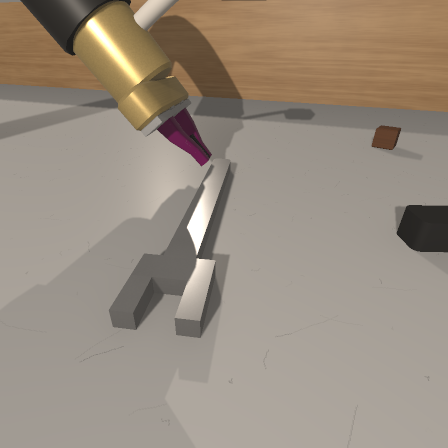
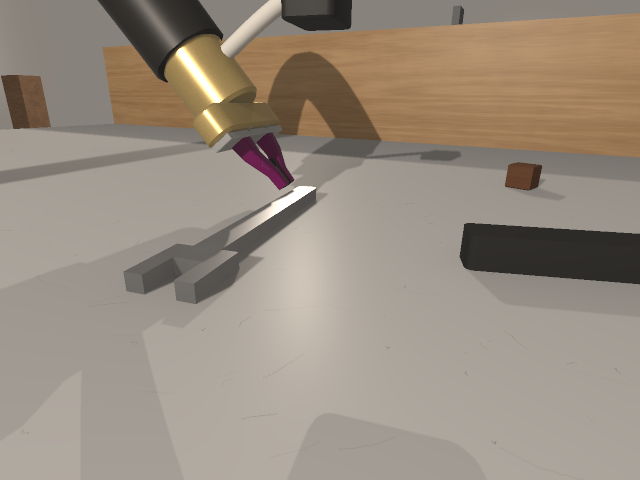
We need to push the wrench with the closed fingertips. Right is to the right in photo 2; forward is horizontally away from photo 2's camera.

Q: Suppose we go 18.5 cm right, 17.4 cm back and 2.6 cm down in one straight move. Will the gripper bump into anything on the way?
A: Yes.
